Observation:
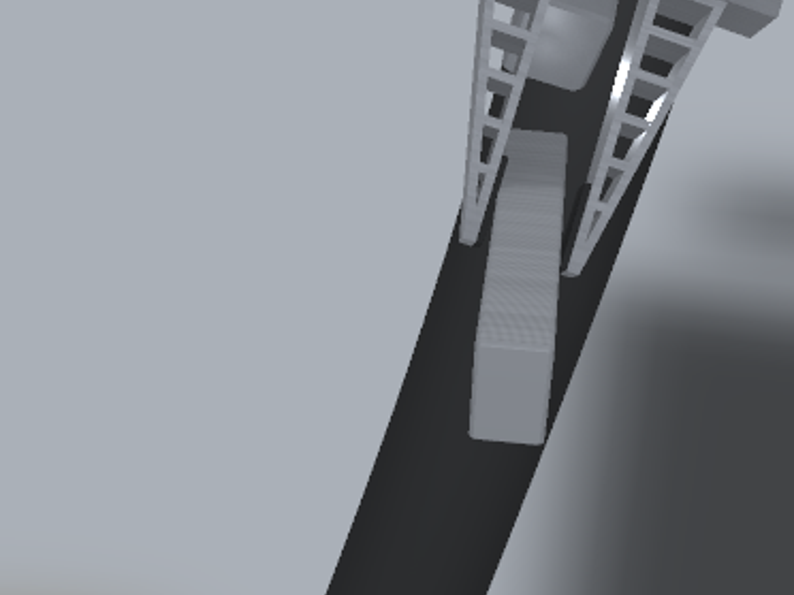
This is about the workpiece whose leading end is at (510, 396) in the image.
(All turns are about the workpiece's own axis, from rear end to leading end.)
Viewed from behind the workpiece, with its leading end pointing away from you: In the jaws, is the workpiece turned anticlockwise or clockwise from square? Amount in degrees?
clockwise, 14°
